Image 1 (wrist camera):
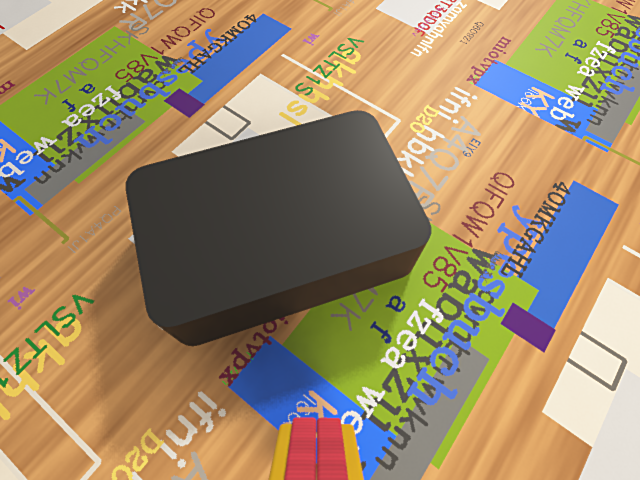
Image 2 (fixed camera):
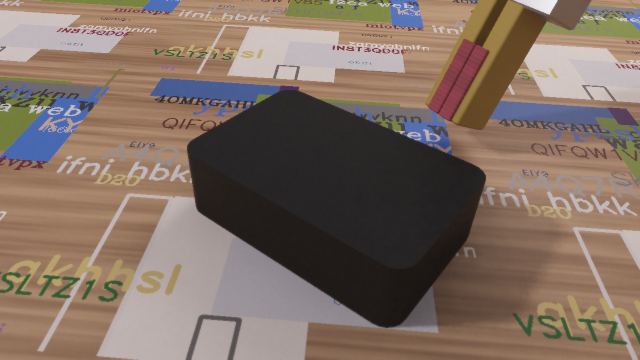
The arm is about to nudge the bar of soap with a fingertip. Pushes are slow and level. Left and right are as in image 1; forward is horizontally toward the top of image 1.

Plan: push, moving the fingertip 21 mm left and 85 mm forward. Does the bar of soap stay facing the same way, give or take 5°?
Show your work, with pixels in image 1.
The push goes from [316, 459] to [260, 195].
In image 1, it goes mostly up.
The center of mass is at [278, 223].
The push's line passes left of the center of mass.
Pushing up, left of the center of mass, turns it clockwise.
Answer: No.

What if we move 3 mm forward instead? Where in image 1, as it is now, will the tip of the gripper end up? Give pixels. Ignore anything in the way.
[316, 448]

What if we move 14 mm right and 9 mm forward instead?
[364, 422]
